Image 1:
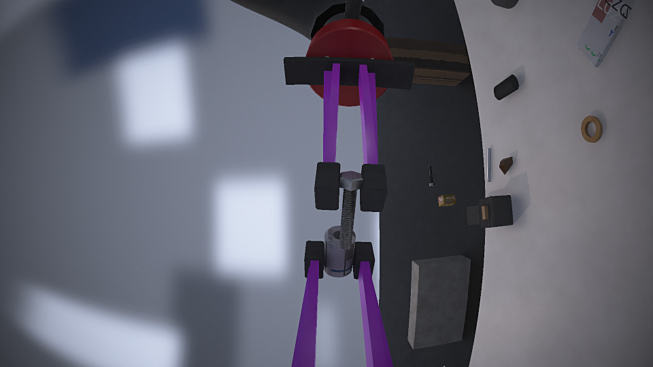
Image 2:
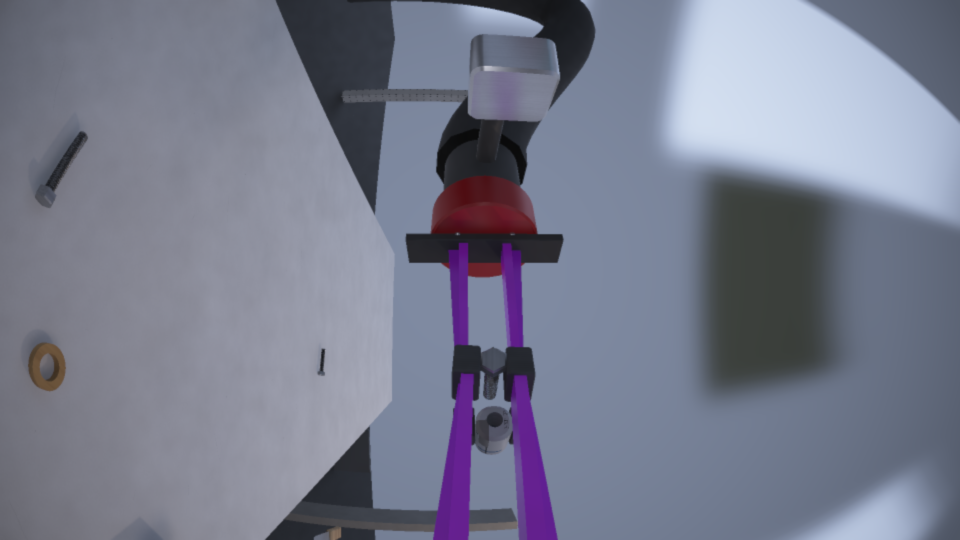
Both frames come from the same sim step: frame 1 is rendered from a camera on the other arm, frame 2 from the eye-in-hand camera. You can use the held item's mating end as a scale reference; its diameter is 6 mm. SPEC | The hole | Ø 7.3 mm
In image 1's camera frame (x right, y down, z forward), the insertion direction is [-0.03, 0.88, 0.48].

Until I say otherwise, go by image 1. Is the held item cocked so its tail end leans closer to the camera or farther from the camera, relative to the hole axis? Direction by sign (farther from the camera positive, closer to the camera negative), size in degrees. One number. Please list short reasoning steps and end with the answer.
If it were straight, the held item would be seen about 48° from end-on
It's seen about 52° from end-on
Its tail end leans 52 - 48 = 4° farther from the camera, so its tip points closer to the camera
=> 4
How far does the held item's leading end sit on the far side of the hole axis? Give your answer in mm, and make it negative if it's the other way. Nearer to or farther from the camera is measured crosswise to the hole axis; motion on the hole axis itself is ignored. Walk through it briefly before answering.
Image 1: tip at (344, 246), hole at (339, 235)
Image 2: tip at (489, 394), hole at (494, 419)
Let g be the gap along the axis, d the offset away from image 1's camera, and s the offset to the right in image 1
s ≈ 3.0 mm
In image 1 it looks -5.6 mm out along the axis: 0.77 g + 0.63 d - 0.01 s = -5.6
In image 2 it looks 10.9 mm out along the axis: 0.34 g - 0.93 d - 0.12 s = 10.9
Solving: g = 2.1 mm, d = -11.4 mm
=> -11.4
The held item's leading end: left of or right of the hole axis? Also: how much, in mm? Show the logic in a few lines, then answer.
Tip at (344, 246), hole at (339, 235)
Gap along the axis ≈ 2.1 mm
Pushed straight in, it lands at (344, 250)
Its miss has a component of 5.9 px right
Scale that way ≈ 1.99 px/mm
Offset = 5.9 / 1.99 = 3.0 mm
=> 3.0 mm right
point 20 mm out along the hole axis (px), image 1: (342, 202)
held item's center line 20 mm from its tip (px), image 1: (348, 211)
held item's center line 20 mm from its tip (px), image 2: (491, 377)
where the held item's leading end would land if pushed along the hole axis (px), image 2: (489, 395)
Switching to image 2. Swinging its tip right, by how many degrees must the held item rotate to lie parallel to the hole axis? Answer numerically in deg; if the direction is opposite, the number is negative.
0
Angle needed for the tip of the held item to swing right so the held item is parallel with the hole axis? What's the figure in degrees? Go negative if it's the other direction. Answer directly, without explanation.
0
